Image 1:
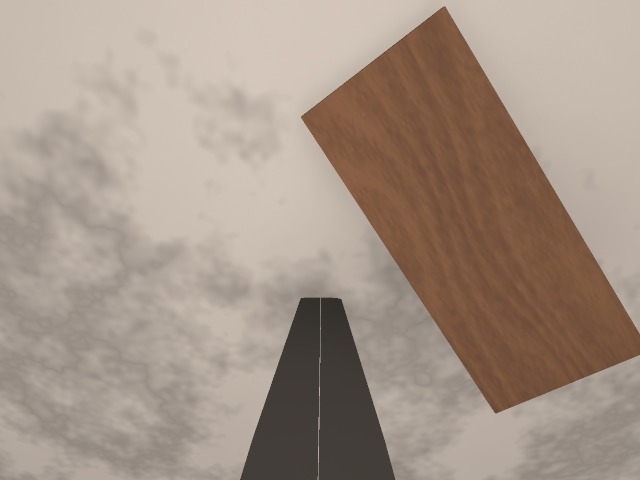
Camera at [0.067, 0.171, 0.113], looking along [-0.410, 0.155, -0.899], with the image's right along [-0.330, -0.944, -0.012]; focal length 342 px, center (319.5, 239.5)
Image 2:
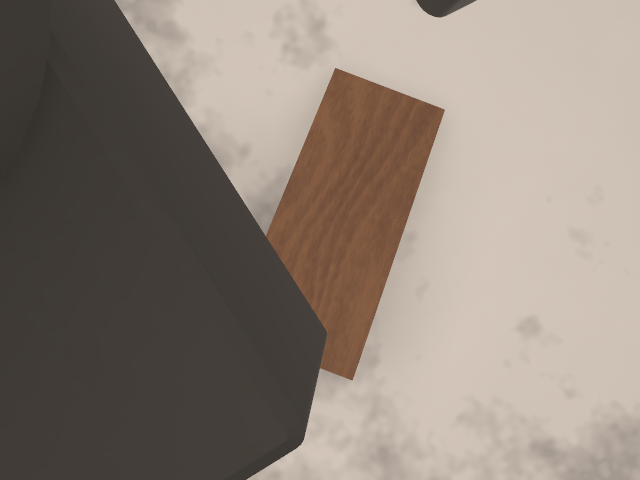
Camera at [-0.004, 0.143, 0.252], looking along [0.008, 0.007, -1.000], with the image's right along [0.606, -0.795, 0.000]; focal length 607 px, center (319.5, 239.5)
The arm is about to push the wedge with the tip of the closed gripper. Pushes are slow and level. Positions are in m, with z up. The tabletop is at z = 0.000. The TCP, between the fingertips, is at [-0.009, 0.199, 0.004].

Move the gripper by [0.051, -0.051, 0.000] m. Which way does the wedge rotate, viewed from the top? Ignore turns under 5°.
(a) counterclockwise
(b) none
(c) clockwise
c

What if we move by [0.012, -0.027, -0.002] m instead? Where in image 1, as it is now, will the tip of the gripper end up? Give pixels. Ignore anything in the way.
[379, 255]
